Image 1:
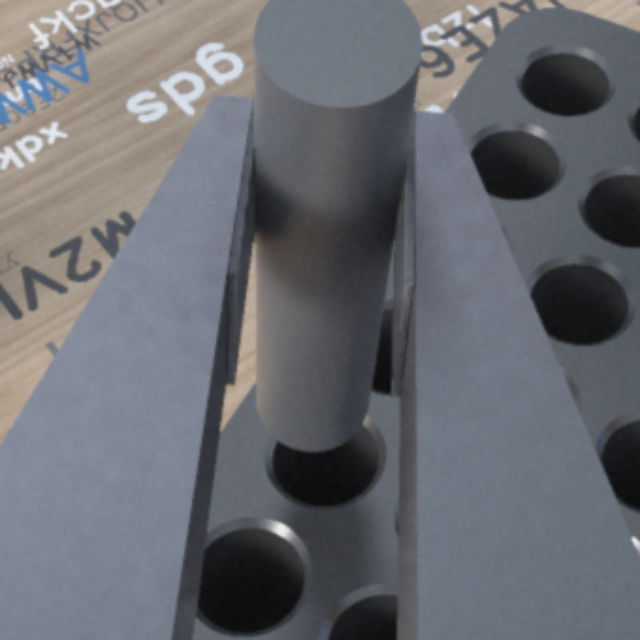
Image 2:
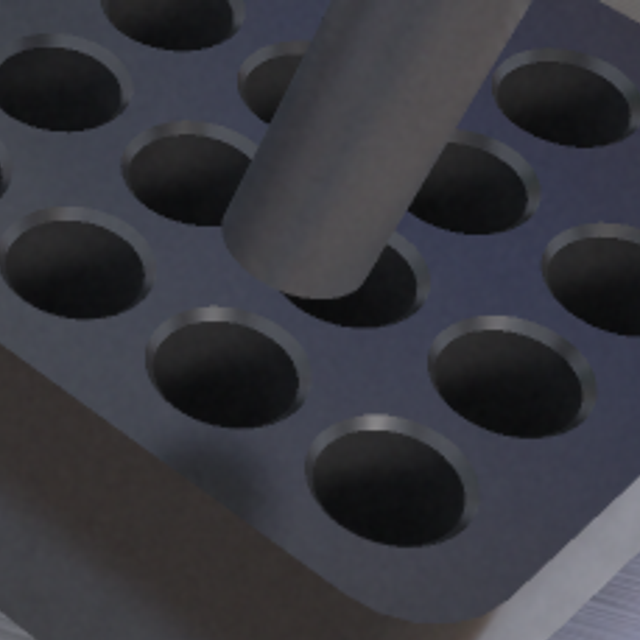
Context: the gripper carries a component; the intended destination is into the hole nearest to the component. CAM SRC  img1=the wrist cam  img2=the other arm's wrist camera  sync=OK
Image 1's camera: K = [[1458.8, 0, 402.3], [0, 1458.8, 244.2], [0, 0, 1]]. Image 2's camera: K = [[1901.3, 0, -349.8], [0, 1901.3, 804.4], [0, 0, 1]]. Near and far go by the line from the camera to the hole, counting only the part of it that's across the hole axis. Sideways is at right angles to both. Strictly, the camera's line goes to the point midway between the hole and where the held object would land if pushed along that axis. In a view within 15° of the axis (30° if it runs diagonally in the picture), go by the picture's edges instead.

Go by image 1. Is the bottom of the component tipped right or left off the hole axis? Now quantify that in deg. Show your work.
Bottom at (312, 399)
50 mm back along its center line: (326, 205)
If it were straight, that would be at (290, 158)
The difference has a component of 31.9 px right
At about 9.18 px/mm, that's 31.9 / 9.18 = 3.5 mm
Its back end leans asin(3.5 / 50) = 4° that way, so its bottom points left
=> 4° left

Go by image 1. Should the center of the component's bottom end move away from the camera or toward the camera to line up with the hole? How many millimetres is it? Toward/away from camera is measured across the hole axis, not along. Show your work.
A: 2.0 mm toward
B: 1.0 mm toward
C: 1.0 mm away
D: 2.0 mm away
Image 1: bottom at (312, 399), hole at (325, 454)
Image 2: bottom at (295, 245), hole at (228, 366)
Let g be the gap along the axis, d the offset away from image 1's camera, and s the offset to the right in image 1
s ≈ -1.1 mm
In image 1 it looks 7.7 mm out along the axis: 0.5 g + 0.87 d = 7.7
In image 2 it looks 13.1 mm out along the axis: 0.72 g - 0.12 d + 0.68 s = 13.1
Solving: g = 18.9 mm, d = -2.0 mm
=> D

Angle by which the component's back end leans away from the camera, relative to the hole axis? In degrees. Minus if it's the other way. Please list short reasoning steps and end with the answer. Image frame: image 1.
If it were straight, the component would be seen about 32° from end-on
It's seen about 25° from end-on
Its back end leans 32 - 25 = 7° toward the camera, so its bottom points away from the camera
=> -7
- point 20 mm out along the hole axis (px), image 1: (319, 382)
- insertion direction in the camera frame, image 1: [0.00, 0.61, 0.79]
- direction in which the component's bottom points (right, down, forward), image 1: [-0.08, 0.51, 0.86]
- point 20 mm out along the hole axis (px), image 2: (280, 225)
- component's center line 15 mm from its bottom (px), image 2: (363, 120)
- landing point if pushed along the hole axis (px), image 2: (244, 376)
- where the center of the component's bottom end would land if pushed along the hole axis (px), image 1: (319, 466)
